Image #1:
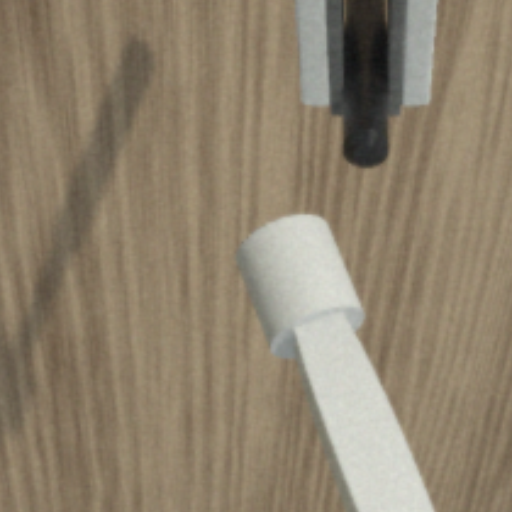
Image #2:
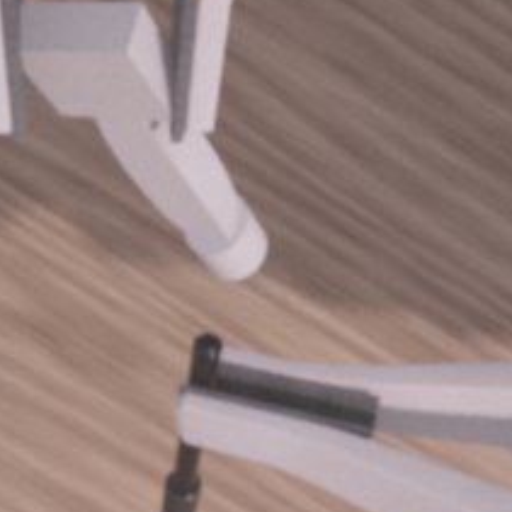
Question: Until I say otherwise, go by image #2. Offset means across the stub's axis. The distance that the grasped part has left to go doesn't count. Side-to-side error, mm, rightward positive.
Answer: 2 mm

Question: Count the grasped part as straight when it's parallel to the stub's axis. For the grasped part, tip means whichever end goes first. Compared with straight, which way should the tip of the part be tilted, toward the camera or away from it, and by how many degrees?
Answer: Toward the camera, 19°

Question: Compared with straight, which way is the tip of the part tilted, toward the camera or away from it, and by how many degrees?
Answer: Away from the camera, 19°

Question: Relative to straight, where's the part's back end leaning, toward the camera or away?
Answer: It's leaning toward the camera.

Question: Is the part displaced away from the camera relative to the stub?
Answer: Yes

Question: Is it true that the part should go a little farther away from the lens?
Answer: No

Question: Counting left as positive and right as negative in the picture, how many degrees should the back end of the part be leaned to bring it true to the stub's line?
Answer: -22°
